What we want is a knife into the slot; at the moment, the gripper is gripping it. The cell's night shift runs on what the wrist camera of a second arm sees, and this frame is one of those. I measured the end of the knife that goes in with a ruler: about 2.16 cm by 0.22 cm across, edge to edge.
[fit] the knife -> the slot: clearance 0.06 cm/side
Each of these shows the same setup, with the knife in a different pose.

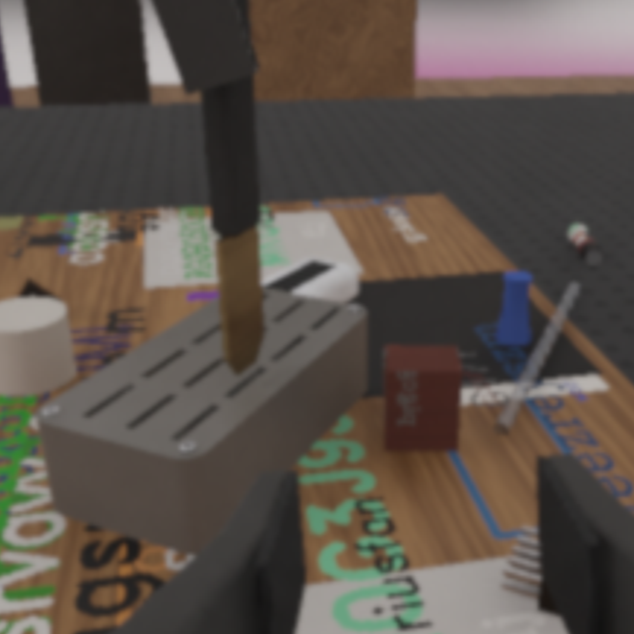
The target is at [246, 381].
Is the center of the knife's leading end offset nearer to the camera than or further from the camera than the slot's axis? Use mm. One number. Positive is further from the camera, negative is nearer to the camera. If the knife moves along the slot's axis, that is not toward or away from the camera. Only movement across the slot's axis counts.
+0.4
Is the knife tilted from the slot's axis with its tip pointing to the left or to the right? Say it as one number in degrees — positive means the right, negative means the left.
0
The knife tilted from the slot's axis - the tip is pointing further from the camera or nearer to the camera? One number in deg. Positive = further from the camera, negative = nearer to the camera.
0
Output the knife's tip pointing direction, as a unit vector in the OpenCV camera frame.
[-0.01, 0.89, 0.45]

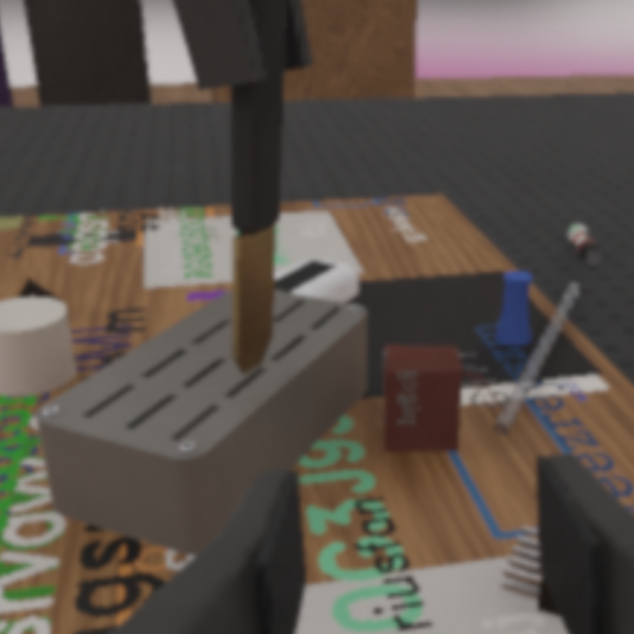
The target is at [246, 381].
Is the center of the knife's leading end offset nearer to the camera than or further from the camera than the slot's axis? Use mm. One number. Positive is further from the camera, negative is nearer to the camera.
-1.2
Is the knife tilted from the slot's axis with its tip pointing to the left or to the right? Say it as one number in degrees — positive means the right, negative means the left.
-4
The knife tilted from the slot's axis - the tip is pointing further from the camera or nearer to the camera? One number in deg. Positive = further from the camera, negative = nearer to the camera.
-1
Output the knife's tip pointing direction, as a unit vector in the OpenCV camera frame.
[-0.08, 0.91, 0.42]

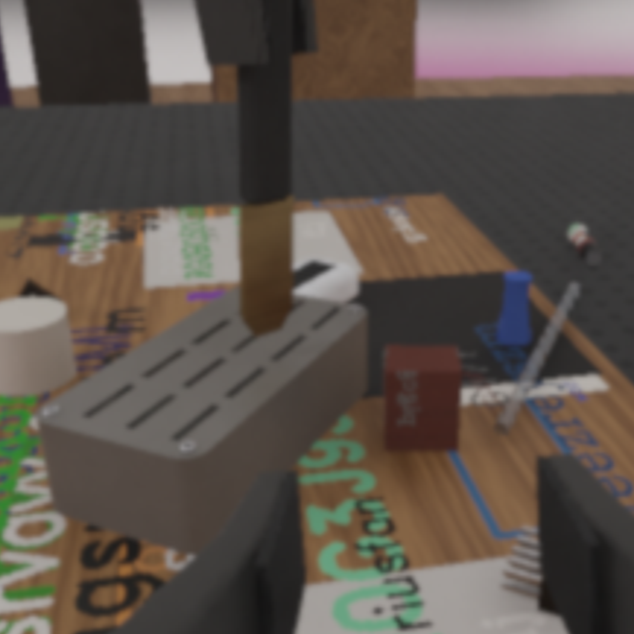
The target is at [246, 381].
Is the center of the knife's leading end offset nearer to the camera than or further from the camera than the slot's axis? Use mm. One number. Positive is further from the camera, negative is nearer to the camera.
+21.2
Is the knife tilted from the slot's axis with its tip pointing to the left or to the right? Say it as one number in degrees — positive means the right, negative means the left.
-2
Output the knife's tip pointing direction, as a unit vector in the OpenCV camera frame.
[-0.05, 0.90, 0.44]

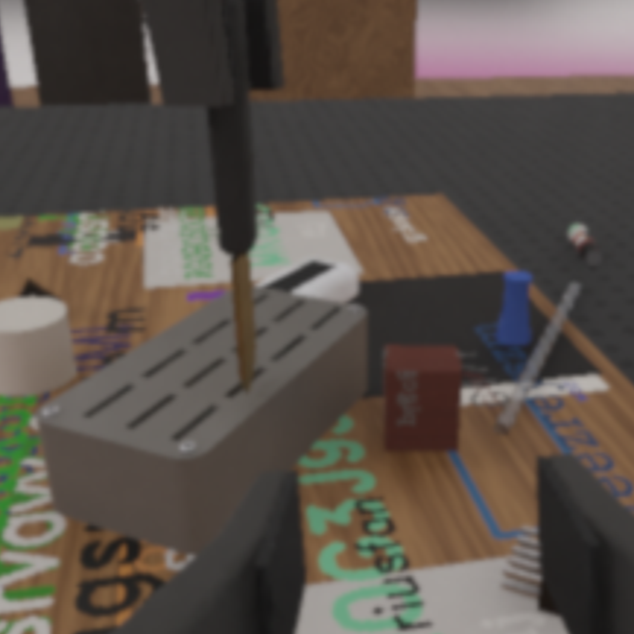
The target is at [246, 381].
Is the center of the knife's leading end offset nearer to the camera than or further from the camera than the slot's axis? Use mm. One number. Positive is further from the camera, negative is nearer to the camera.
-5.9
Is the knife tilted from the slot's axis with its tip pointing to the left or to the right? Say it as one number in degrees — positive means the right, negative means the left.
+1
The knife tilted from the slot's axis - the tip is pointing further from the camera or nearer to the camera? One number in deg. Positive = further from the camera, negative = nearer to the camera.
+2
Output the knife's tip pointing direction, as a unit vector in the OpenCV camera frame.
[-0.01, 0.88, 0.48]
